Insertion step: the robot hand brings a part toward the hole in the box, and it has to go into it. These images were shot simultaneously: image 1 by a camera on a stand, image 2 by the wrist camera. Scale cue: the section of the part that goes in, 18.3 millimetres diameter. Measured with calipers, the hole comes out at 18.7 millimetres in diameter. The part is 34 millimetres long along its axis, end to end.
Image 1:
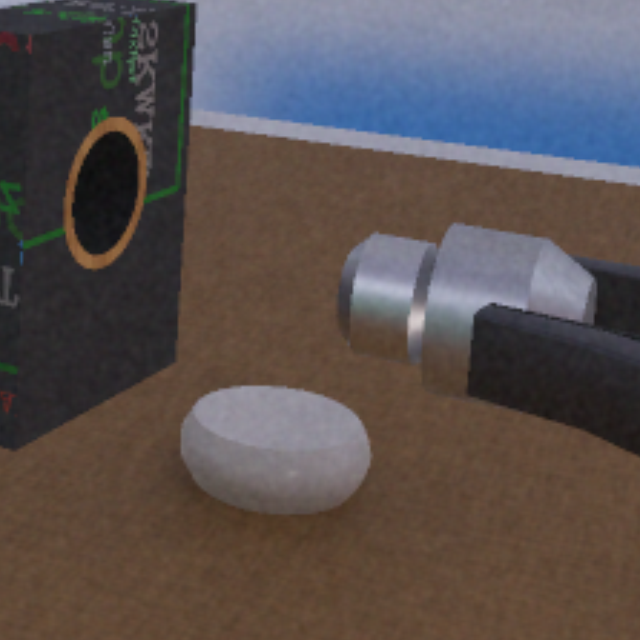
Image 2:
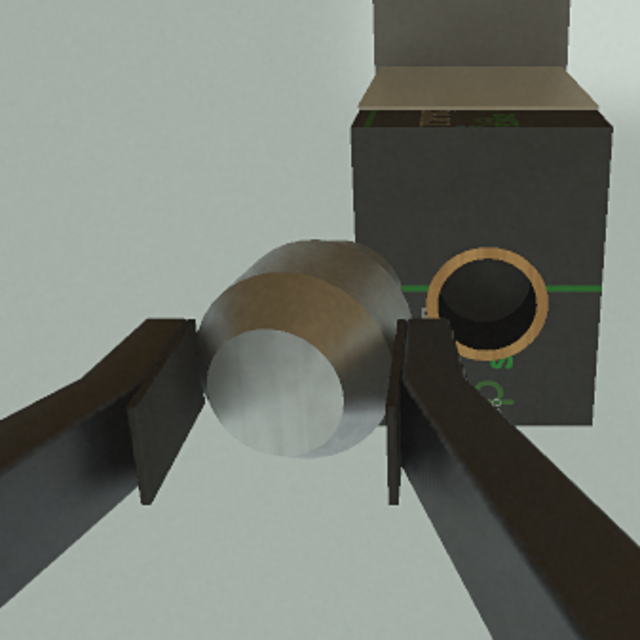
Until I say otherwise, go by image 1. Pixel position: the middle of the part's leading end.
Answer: (348, 290)

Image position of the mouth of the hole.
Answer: (106, 193)

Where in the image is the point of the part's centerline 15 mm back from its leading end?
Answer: (449, 309)

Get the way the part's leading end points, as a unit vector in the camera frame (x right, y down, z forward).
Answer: [-0.90, -0.13, 0.42]

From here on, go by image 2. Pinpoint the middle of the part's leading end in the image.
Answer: (348, 292)

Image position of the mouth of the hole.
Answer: (487, 305)

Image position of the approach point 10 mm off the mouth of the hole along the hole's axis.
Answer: (489, 326)

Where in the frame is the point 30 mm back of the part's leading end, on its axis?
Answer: (286, 378)

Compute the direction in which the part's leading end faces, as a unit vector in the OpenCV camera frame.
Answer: [0.14, -0.36, 0.92]

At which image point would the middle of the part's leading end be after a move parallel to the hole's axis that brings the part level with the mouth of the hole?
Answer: (365, 233)

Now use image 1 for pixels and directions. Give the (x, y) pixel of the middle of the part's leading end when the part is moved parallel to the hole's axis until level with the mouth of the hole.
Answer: (176, 251)

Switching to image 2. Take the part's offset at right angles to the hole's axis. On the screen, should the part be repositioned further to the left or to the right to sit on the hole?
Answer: It should be repositioned further to the right.

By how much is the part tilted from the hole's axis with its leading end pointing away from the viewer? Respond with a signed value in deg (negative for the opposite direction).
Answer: 0

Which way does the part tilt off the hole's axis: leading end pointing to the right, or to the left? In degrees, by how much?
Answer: right, 8 degrees

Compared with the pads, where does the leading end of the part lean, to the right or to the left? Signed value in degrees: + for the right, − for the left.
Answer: 8

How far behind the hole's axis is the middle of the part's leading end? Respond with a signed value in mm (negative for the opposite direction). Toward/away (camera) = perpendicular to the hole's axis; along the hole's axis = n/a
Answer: -12.4

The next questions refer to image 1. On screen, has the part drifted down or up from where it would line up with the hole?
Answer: Down
